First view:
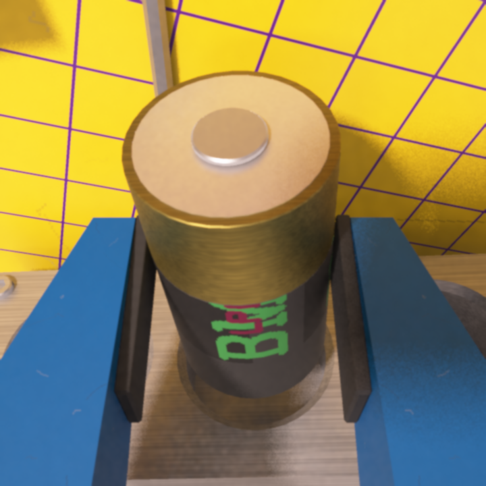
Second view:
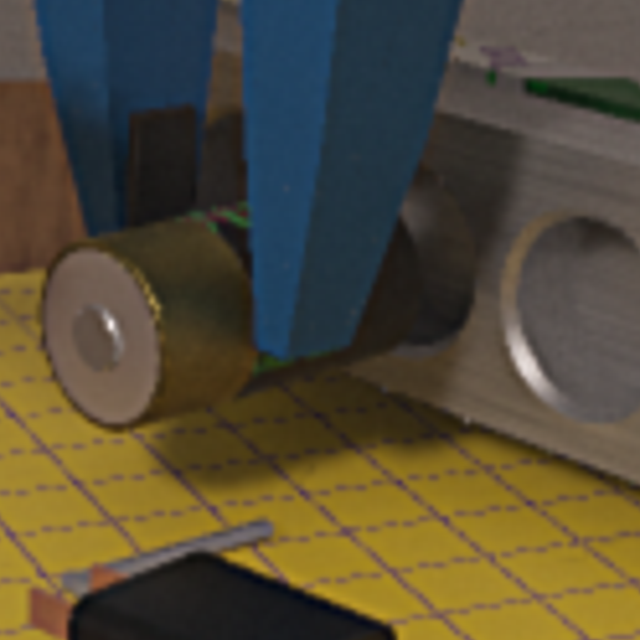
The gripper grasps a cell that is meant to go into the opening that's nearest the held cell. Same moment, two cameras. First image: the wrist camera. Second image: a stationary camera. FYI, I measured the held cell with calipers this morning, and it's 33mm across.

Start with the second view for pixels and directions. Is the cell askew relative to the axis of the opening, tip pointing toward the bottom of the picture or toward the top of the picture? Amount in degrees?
0°

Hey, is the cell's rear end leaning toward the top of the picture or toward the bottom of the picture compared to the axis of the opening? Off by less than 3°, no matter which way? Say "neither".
neither

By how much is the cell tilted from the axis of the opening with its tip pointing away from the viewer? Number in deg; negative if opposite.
0

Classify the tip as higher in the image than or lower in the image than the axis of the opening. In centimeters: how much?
0.02 cm lower

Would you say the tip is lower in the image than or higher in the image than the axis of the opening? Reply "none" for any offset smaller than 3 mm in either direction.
none

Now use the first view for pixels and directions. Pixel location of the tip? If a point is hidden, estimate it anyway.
(253, 330)

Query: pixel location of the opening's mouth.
(255, 352)

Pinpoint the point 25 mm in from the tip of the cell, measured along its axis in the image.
(246, 271)

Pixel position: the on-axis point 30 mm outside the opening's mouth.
(247, 287)

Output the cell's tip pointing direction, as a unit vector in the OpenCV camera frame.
[0.07, 0.59, 0.81]

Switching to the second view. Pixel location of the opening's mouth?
(400, 256)

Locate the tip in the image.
(358, 268)

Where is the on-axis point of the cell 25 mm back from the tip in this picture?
(258, 295)

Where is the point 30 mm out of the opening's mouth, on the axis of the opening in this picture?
(282, 287)

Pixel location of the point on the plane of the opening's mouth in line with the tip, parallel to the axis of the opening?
(400, 257)

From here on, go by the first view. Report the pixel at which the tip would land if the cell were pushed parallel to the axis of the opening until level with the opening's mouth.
(255, 351)
